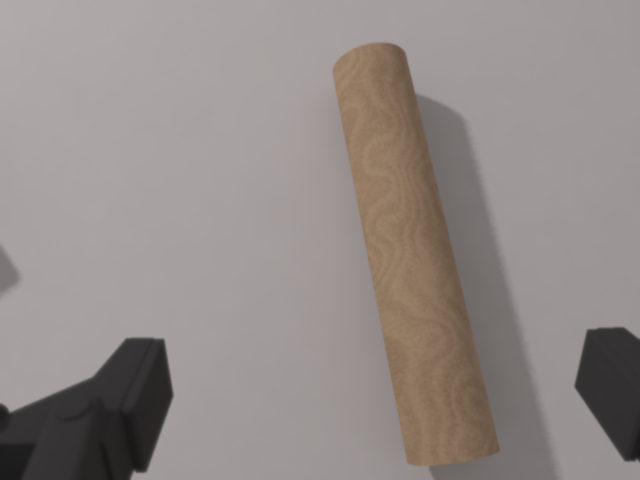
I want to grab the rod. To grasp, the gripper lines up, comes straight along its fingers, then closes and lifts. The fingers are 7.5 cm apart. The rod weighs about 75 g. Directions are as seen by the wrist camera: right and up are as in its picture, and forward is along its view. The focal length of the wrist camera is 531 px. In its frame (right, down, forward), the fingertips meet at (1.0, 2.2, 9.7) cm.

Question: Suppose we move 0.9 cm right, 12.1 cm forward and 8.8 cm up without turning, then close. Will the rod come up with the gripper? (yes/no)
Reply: yes

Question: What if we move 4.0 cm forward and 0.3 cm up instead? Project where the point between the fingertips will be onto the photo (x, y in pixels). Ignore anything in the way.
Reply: (358, 315)

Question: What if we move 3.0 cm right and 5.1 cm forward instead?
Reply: (461, 320)

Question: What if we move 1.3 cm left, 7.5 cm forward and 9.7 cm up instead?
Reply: (310, 10)

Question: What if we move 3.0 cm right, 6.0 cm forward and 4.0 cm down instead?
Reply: (455, 449)
